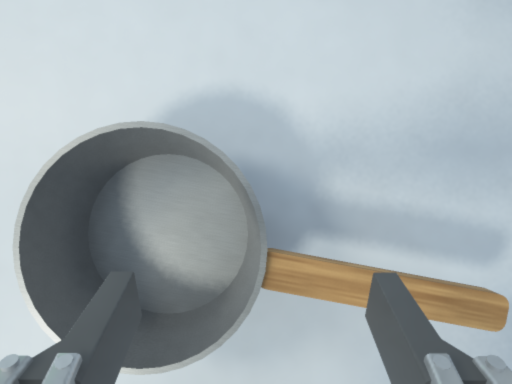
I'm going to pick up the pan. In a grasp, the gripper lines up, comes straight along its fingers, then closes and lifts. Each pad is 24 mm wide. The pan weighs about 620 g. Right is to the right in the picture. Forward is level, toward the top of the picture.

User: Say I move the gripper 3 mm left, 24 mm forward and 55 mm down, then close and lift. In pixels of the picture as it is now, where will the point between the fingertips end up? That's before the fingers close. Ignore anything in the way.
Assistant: (249, 223)

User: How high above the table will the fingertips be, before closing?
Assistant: 65 mm

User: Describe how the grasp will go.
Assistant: It swings in the fingers, since they grip too far from its center of mass.
